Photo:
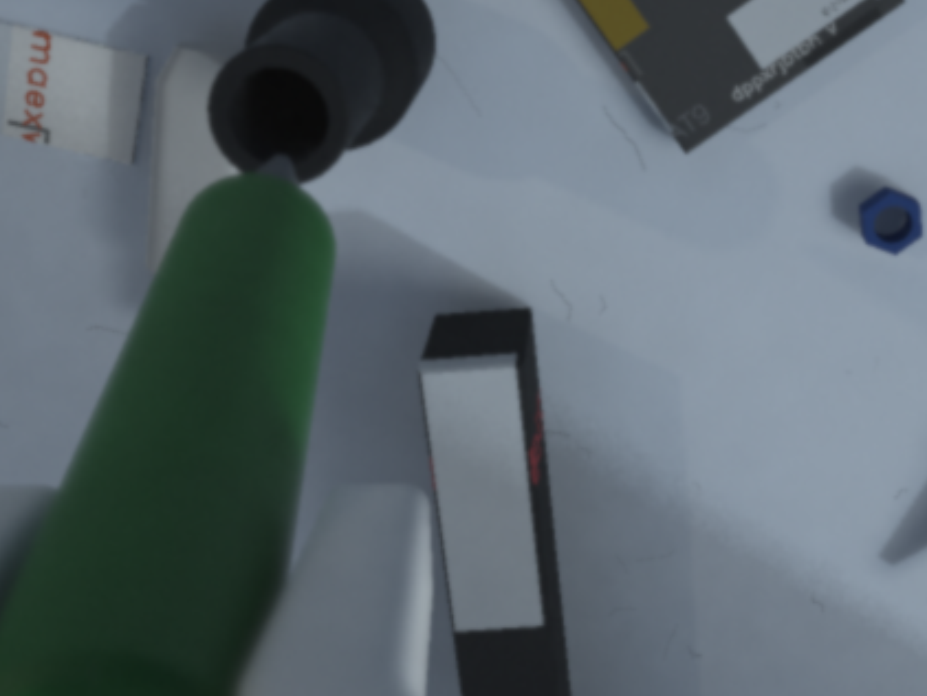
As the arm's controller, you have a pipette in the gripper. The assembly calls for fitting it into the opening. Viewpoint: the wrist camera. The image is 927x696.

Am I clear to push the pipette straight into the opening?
Not yet. Tilt the pipette's tail end 7 degrees left and 4 degrees up in the image, pivoting on its tip. Move the pipette 2.3 mm left and 3.4 mm up in the image. Then slide it straight in.
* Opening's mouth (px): [278, 117]
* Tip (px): [281, 164]
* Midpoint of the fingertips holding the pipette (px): [200, 548]
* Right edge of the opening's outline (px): [328, 117]
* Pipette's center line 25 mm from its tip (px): [259, 238]
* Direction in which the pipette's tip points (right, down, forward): [-0.10, -0.41, 0.91]
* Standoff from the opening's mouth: 10.7 mm
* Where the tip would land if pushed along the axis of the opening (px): [299, 144]
